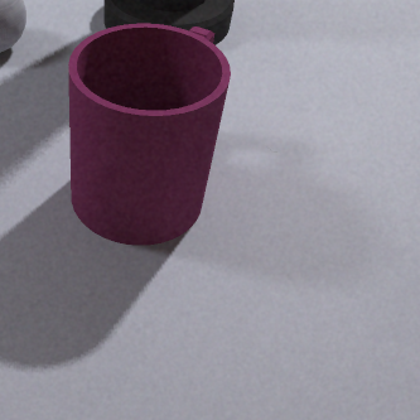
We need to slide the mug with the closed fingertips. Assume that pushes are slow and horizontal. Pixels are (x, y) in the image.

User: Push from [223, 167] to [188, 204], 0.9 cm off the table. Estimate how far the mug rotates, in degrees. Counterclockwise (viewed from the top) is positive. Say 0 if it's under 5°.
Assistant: -22
